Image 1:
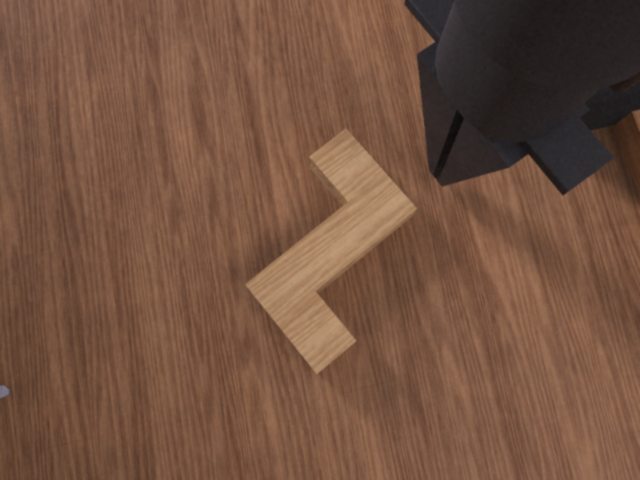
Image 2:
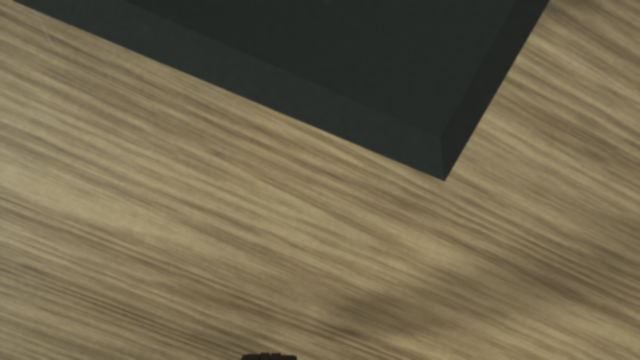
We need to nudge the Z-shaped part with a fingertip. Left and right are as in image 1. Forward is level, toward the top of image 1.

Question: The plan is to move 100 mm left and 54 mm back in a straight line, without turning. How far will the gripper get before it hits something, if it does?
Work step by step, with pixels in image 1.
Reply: Path of the gripper's tip: [442, 174] to [270, 265]
Height above the table: 9 mm to 9 mm
After 22 mm, a finger hits the Z-shaped part at [411, 203].
Answer: About 22 mm
